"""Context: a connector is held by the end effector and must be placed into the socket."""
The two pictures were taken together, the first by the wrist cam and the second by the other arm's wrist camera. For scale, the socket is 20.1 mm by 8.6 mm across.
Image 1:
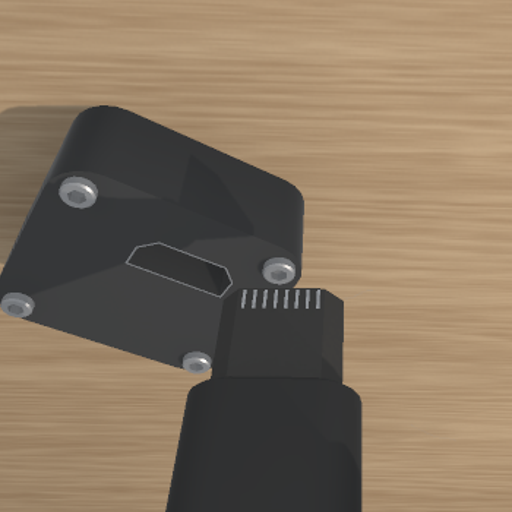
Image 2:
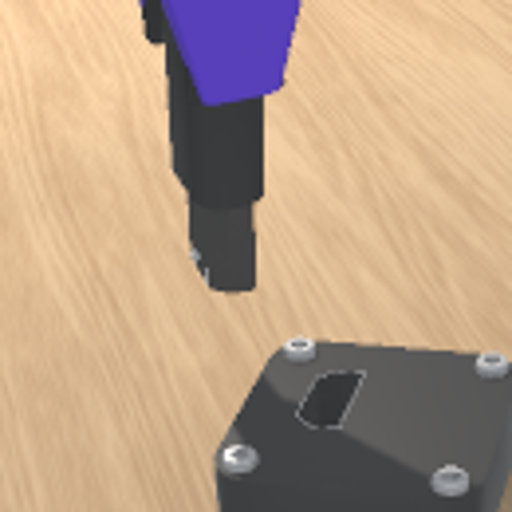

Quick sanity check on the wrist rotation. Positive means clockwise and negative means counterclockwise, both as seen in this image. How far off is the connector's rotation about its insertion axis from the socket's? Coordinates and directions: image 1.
-33.4°
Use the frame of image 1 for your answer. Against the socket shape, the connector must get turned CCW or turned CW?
CW
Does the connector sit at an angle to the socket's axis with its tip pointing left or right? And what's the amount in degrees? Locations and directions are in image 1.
1.3° right
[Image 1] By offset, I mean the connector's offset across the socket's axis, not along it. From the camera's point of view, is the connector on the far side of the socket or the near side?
The near side
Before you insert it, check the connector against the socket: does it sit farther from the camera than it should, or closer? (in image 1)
Closer
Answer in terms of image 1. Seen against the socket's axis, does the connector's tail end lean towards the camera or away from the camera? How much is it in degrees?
2.5° away
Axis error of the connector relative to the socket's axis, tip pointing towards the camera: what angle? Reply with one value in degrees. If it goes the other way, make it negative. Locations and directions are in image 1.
2.5
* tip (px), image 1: [283, 302]
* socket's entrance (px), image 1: [183, 268]
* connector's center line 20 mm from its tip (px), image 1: [273, 417]
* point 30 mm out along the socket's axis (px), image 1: [155, 408]
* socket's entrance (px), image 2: [329, 398]
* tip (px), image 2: [220, 270]
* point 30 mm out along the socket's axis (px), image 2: [324, 246]
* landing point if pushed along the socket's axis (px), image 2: [228, 361]
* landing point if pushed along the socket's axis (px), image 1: [288, 218]
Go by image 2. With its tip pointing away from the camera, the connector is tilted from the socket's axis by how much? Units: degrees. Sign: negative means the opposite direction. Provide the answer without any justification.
1.1
